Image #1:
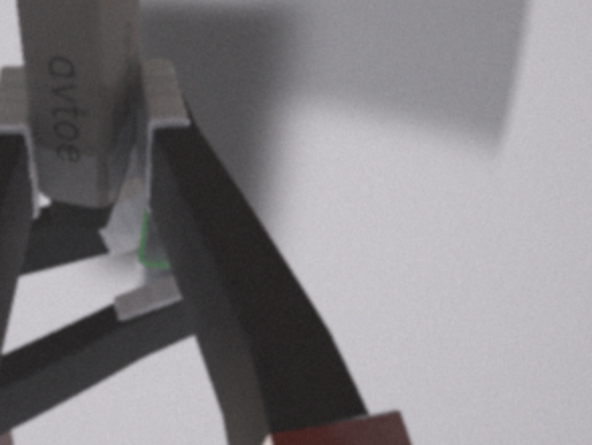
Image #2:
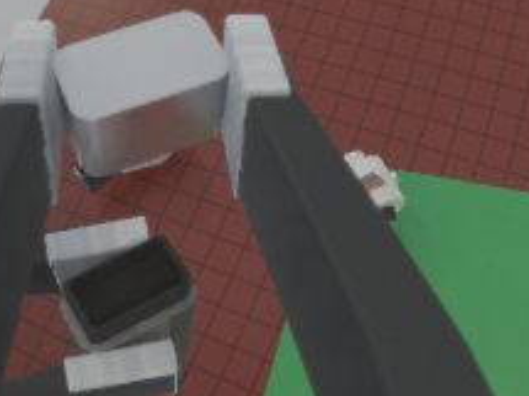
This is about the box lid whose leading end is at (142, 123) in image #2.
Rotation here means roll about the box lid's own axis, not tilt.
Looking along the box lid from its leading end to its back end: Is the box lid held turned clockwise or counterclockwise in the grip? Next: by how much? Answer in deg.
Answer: clockwise, 20°

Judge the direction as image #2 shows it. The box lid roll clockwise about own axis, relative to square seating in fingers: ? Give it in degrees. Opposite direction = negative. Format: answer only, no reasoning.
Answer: -20

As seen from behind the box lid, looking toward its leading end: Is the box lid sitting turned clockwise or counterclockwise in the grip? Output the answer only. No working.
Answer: counterclockwise
